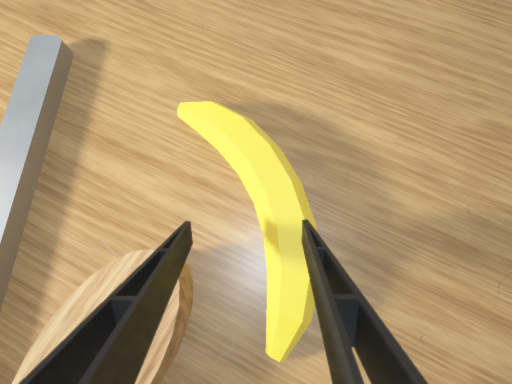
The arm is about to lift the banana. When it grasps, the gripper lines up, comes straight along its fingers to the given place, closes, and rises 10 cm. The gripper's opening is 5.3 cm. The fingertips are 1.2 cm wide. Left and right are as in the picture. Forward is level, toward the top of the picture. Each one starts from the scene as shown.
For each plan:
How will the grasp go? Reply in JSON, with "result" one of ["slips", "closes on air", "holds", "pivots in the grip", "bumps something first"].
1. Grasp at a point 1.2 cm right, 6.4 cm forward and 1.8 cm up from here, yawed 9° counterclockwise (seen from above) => {"result": "closes on air"}
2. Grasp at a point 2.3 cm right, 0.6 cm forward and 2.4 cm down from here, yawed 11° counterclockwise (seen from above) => {"result": "holds"}
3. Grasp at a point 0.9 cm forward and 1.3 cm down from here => {"result": "bumps something first"}
